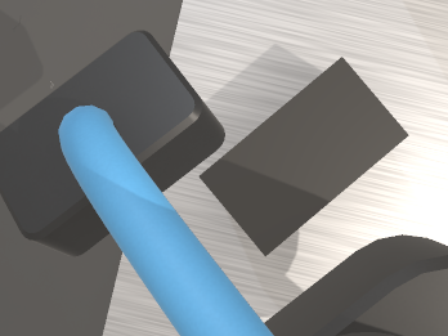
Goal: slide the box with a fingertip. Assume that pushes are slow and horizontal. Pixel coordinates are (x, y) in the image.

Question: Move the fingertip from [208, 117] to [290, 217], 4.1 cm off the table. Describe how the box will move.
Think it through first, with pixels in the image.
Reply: In the image, it goes mostly down.
The center of mass is at [300, 157].
The push's line passes left of the center of mass.
Pushing down, left of the center of mass, turns it counterclockwise.
Answer: It slides, and turns counterclockwise by about 45° (seen from above).
